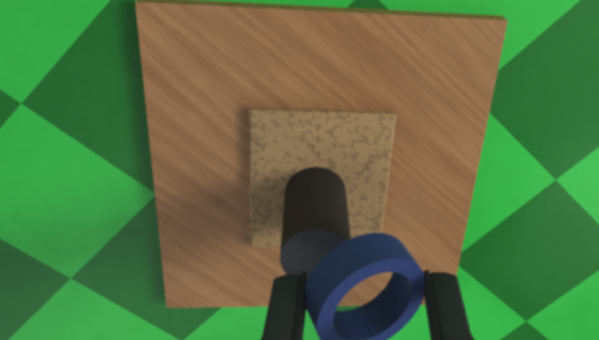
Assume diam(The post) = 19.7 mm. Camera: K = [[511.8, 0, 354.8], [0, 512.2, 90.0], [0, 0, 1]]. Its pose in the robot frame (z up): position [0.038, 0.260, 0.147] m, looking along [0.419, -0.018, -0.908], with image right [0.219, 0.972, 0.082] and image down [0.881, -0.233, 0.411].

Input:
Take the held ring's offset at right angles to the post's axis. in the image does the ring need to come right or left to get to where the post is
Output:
left

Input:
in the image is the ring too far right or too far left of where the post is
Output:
too far right

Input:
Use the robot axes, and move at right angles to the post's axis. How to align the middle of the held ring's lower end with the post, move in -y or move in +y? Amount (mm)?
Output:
-y, 10 mm

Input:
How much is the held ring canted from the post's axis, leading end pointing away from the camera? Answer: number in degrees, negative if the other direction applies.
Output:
-3

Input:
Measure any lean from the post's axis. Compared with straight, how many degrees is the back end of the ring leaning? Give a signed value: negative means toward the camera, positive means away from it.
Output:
+3°

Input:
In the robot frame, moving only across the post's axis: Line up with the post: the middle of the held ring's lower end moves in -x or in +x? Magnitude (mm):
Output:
0 mm

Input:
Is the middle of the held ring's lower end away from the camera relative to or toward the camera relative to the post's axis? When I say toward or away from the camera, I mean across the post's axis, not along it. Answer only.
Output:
Toward

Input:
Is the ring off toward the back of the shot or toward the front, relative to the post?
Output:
Toward the front

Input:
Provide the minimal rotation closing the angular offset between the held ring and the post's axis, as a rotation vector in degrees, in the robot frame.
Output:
[19, -7, 0]

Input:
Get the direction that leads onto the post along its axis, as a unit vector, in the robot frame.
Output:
[0.00, 0.00, -1.00]

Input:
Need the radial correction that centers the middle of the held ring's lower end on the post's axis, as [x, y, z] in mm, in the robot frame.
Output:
[0.2, -10.5, 0.0]

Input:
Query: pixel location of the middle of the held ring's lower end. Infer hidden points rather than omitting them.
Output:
(357, 278)

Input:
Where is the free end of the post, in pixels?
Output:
(316, 257)

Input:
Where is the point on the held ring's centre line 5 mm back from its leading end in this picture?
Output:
(365, 293)

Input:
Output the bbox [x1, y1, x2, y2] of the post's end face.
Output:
[280, 228, 352, 284]

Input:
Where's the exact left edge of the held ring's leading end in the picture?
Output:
(303, 299)

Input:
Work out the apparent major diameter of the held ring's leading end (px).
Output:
116 px

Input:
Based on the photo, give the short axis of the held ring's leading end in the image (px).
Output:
74 px

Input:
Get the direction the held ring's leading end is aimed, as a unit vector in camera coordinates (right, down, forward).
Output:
[-0.41, -0.41, 0.81]

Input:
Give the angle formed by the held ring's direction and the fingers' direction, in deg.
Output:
25°

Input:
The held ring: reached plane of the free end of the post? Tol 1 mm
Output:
No

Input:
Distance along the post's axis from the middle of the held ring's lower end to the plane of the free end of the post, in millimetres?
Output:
11 mm

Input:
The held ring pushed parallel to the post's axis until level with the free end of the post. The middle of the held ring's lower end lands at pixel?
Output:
(353, 248)

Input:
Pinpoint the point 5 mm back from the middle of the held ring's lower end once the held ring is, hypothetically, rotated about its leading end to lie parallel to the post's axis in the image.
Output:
(359, 294)
